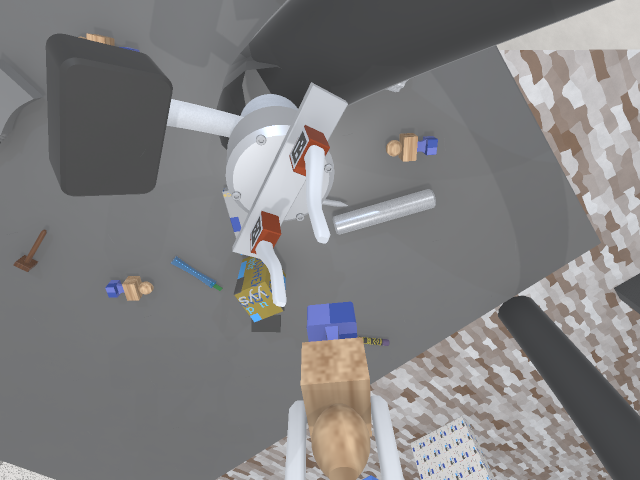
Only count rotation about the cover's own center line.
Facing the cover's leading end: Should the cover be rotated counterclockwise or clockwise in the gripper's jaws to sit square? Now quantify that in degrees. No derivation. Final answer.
counterclockwise, 1°
